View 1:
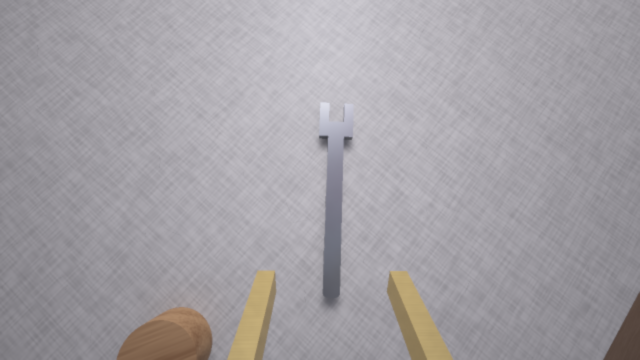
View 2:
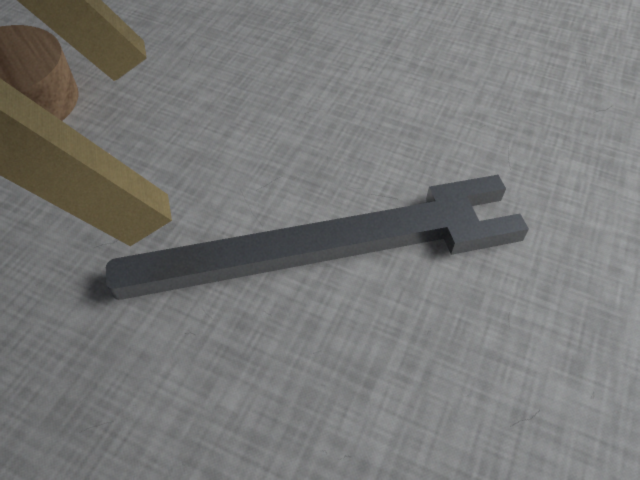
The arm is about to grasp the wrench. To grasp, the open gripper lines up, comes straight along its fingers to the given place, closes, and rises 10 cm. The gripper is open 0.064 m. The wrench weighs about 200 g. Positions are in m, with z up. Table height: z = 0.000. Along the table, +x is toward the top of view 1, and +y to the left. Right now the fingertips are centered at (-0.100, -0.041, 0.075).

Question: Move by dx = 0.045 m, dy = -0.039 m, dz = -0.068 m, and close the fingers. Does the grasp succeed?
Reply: No
